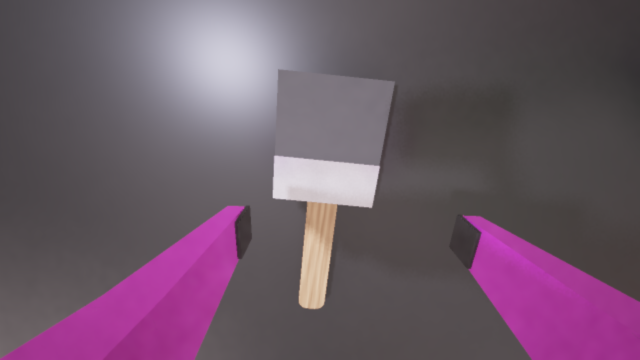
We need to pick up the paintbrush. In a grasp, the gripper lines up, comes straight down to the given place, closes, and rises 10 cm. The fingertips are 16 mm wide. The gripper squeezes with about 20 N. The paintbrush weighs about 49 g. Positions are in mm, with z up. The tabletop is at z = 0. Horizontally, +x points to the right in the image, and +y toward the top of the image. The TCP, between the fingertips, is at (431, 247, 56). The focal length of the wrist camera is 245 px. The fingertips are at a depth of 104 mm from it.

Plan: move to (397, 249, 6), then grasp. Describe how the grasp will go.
A finger hits the paintbrush on the way in.

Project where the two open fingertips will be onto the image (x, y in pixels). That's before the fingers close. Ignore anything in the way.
(219, 179) and (357, 185)

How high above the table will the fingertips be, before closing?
6 mm

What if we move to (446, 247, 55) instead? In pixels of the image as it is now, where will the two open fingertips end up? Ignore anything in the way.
(287, 221) and (487, 229)

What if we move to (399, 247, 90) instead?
(110, 279) and (400, 291)

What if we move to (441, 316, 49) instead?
(268, 42) and (506, 52)

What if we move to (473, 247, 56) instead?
(351, 222) and (554, 231)
